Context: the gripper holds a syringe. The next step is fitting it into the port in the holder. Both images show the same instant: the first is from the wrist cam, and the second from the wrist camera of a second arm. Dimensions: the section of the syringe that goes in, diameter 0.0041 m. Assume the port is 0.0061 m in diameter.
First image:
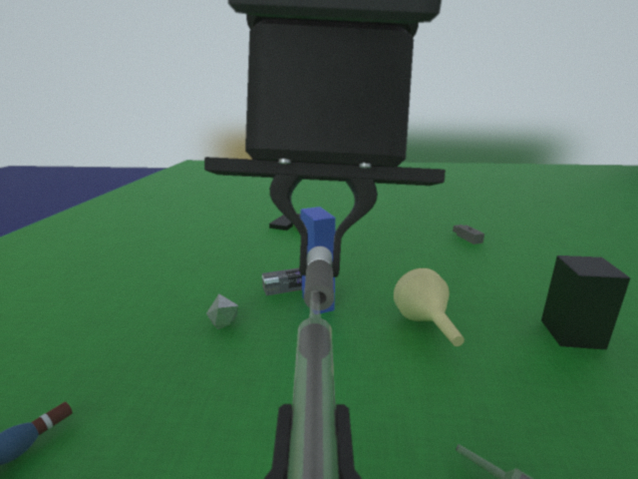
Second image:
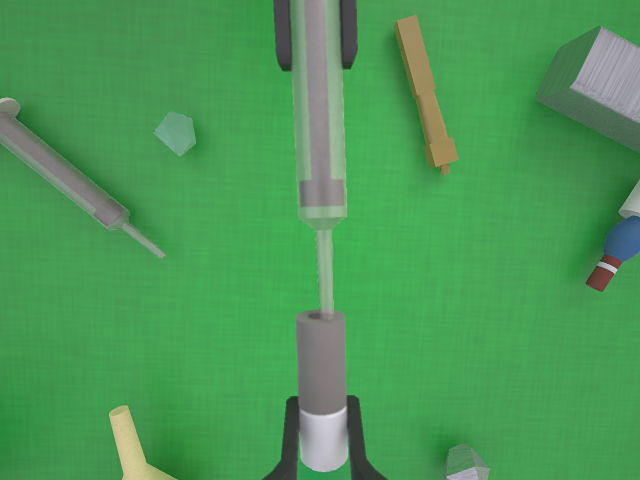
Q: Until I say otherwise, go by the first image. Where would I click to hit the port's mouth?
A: [319, 297]

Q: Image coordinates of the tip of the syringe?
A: [315, 293]

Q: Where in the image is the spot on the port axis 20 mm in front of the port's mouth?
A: [318, 328]

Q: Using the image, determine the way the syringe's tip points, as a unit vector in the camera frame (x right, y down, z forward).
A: [0.00, -0.40, 0.92]

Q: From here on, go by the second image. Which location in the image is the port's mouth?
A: [320, 315]

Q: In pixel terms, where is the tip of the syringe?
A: [326, 317]

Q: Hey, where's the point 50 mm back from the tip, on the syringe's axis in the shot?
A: [318, 104]

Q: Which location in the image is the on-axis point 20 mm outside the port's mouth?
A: [317, 235]

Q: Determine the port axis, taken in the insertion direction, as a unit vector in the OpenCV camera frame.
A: [0.03, 0.99, 0.10]

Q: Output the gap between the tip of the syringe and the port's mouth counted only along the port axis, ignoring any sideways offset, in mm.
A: 0.2 mm

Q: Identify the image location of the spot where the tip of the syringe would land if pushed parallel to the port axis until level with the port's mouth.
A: [326, 318]

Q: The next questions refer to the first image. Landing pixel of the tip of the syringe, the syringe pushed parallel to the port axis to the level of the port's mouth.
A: [315, 293]

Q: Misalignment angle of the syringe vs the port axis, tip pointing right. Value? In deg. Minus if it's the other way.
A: -1

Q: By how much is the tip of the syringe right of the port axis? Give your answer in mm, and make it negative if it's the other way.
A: -1.6

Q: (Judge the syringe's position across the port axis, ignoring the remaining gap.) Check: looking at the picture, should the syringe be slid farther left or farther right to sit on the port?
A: Farther right

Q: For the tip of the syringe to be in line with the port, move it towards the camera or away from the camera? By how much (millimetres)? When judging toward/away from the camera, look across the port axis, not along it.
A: away, 2.1 mm

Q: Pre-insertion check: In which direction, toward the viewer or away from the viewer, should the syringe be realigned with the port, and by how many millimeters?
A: Away from the viewer, 2.1 mm

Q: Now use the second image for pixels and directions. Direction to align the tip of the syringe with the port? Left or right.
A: left

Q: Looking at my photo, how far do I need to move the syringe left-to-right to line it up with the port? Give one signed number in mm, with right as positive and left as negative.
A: -1.6 mm
